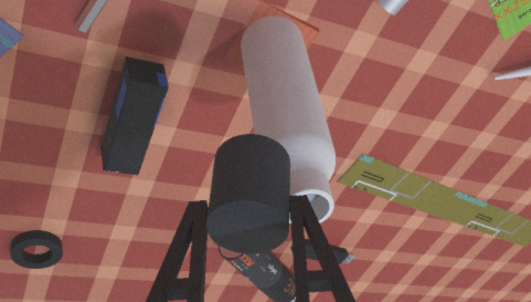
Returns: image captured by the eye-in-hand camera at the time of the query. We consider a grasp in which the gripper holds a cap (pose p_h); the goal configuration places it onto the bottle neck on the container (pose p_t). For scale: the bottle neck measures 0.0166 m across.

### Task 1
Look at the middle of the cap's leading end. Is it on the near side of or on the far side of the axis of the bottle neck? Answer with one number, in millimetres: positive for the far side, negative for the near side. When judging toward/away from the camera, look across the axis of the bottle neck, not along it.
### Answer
-26.5
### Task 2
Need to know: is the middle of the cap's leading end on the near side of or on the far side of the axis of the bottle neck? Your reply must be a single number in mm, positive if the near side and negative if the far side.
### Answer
26.5
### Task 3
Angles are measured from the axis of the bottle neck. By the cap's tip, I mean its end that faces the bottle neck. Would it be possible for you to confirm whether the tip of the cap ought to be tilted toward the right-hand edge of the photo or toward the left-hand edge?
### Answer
It ought to be tilted toward the left-hand edge.
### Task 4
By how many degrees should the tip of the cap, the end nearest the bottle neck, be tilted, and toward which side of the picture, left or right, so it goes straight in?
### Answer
9° to the left
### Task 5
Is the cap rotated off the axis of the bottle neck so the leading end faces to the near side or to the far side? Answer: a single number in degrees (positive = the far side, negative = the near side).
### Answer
-2
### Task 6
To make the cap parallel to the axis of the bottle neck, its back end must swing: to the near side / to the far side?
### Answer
Near side
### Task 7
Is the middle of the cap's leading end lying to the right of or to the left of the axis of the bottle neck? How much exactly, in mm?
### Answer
13.6 mm left
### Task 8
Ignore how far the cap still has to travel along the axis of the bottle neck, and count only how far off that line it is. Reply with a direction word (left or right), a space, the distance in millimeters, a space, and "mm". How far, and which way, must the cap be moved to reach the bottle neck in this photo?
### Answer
right 13.6 mm
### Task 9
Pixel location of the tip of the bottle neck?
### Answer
(308, 209)
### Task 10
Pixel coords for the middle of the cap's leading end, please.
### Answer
(252, 162)
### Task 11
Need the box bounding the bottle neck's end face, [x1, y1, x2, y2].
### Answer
[282, 190, 334, 227]
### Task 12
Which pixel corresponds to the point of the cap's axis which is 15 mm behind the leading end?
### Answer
(249, 202)
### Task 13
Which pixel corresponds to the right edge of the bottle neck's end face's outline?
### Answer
(334, 204)
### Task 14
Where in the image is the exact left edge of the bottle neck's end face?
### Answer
(282, 214)
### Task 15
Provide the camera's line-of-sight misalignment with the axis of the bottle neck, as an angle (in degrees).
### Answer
46
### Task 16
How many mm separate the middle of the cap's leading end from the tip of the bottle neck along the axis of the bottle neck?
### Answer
3.5 mm
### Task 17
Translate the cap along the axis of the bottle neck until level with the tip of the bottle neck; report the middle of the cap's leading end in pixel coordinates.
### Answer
(251, 153)
